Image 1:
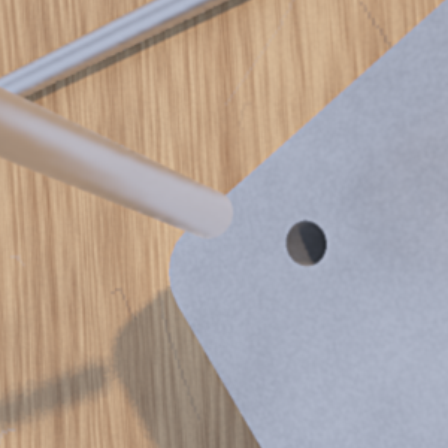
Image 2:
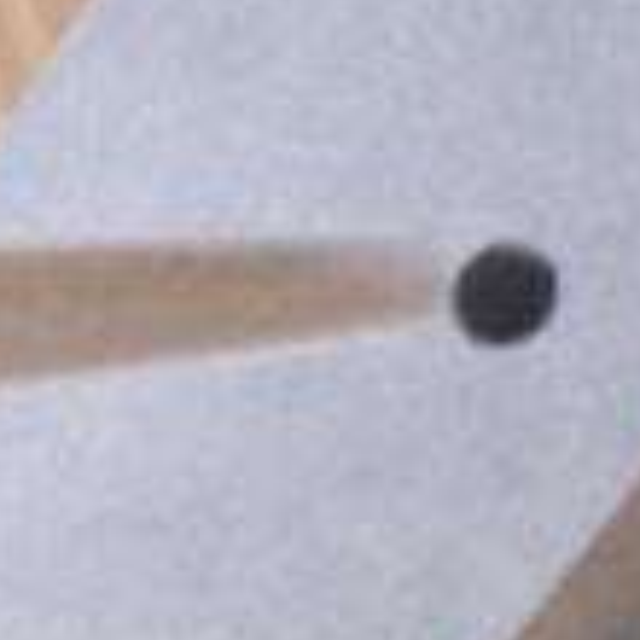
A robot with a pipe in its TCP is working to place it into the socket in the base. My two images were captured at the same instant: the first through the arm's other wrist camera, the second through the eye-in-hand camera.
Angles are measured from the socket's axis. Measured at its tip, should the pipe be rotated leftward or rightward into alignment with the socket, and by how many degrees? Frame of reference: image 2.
Leftward, 8°

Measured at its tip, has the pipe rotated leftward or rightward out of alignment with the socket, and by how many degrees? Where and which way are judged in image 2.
Rightward, 8°

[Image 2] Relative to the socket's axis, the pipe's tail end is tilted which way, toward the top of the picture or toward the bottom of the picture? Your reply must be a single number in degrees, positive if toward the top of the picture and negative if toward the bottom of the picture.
-14

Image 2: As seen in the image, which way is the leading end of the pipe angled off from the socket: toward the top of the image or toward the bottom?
top

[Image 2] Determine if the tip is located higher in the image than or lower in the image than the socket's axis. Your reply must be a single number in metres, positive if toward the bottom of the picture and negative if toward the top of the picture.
+0.0051

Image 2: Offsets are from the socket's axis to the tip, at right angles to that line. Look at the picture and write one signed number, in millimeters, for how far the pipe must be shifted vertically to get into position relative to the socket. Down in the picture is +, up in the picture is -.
-5.1 mm
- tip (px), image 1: [209, 214]
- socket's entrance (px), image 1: [306, 243]
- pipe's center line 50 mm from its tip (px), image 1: [17, 130]
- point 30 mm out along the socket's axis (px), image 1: [186, 249]
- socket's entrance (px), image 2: [504, 294]
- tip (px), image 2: [389, 281]
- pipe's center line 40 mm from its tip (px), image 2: [38, 316]
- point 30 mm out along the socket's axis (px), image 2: [371, 180]
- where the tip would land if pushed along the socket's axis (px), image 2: [504, 369]
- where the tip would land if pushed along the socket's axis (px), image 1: [313, 212]

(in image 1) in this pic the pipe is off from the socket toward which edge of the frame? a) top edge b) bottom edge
a
